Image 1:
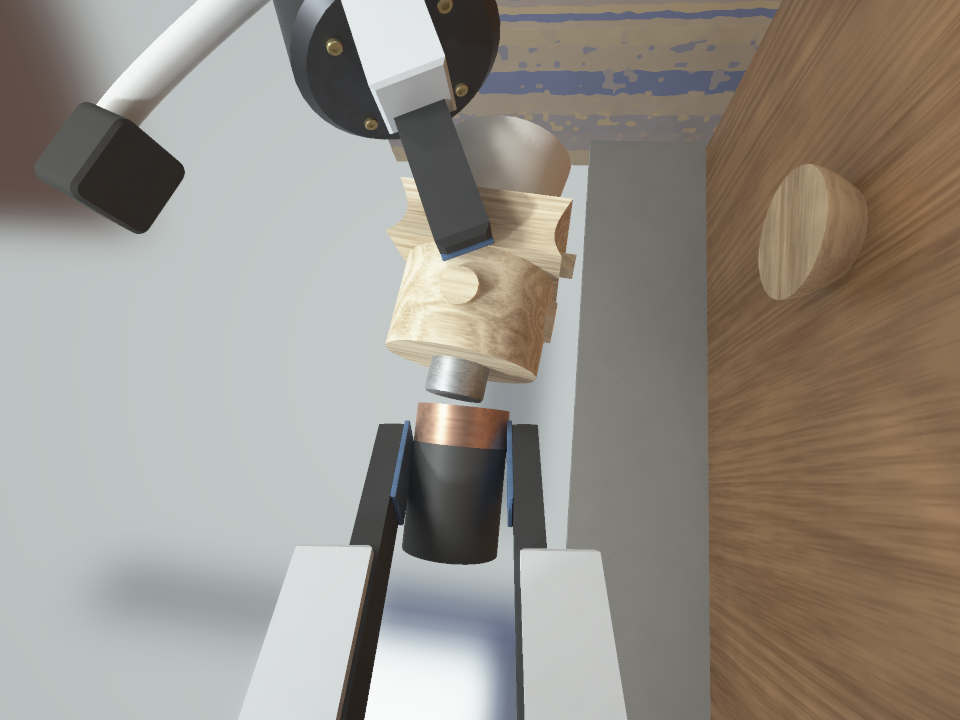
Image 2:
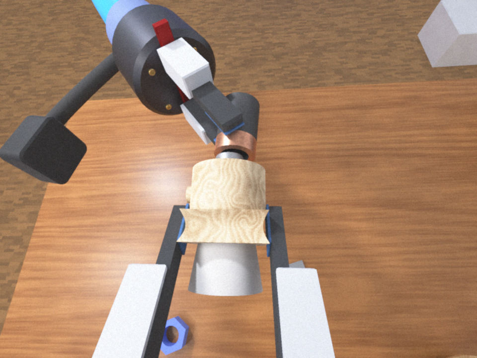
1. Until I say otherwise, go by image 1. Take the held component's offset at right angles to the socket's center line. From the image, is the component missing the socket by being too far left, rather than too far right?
Yes
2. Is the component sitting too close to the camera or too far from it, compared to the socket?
Too close
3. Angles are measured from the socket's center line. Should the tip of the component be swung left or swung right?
It should be swung right.
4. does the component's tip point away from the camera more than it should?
no
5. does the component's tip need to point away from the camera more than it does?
yes
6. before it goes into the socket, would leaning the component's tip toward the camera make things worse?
yes
